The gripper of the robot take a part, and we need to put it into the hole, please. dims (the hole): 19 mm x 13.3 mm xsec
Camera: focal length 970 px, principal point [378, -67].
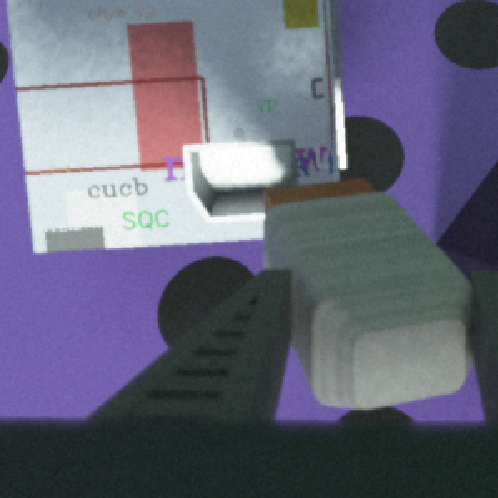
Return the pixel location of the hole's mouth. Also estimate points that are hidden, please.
[242, 181]
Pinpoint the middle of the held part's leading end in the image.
[315, 217]
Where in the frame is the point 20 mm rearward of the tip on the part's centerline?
[346, 265]
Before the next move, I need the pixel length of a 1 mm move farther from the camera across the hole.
5.1
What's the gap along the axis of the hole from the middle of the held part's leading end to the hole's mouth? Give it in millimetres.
10.0 mm
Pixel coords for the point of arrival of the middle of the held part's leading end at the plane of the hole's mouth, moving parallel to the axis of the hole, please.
[317, 194]
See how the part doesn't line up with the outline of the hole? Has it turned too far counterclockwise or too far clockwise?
clockwise
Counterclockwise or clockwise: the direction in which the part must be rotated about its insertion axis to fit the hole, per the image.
counterclockwise
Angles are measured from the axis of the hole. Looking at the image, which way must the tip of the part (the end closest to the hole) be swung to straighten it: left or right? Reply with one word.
right
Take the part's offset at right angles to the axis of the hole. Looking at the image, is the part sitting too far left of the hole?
No
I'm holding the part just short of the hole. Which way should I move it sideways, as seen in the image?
Left.
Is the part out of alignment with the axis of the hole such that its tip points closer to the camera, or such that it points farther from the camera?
Farther
